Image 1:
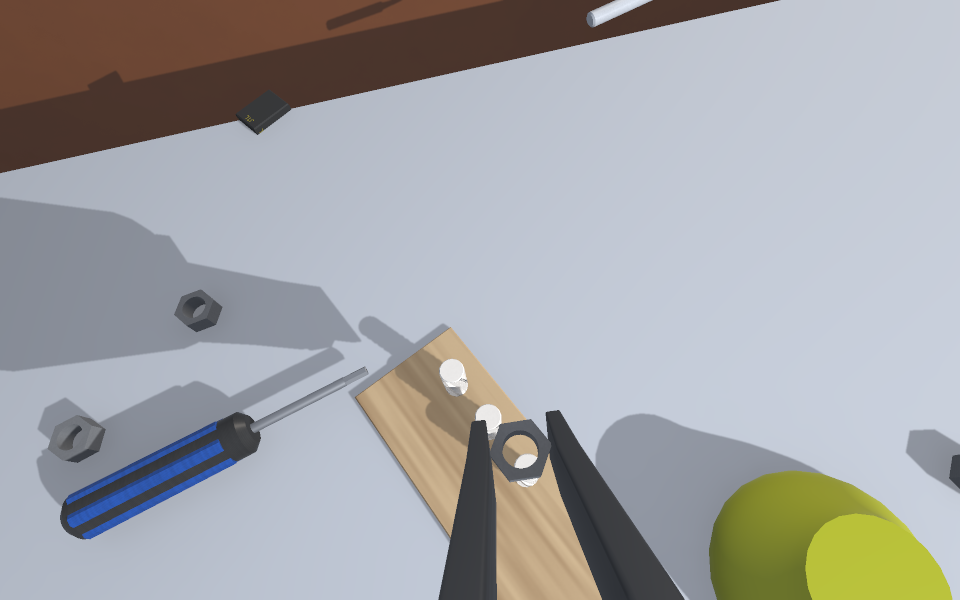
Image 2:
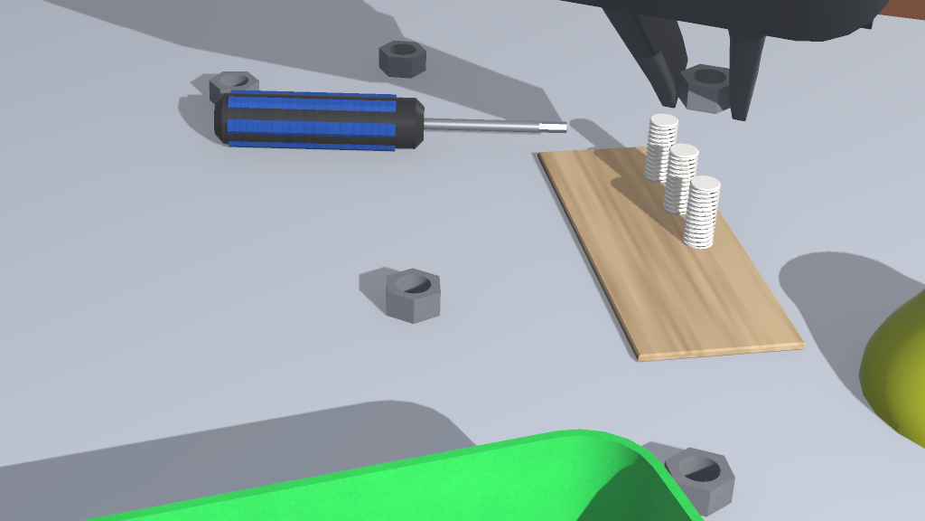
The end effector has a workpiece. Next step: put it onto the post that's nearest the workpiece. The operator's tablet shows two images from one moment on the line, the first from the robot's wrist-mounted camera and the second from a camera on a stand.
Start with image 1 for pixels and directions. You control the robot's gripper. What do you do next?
Move the workpiece 3.3 mm to the right and 1.4 mm toward the bottom of the picture. Then guide it straight on.
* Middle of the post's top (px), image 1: (527, 467)
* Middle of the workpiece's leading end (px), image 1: (520, 452)
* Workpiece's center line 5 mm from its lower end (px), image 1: (520, 450)
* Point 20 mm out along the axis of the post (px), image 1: (530, 460)
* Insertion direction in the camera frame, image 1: [0.06, 0.42, 0.91]
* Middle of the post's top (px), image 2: (705, 182)
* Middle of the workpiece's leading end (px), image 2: (706, 101)
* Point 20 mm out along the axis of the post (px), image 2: (712, 125)
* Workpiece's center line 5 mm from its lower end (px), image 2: (708, 86)
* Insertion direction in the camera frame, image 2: [-0.04, 0.86, 0.51]
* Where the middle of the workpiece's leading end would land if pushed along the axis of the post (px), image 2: (697, 178)
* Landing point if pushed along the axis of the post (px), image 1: (518, 463)
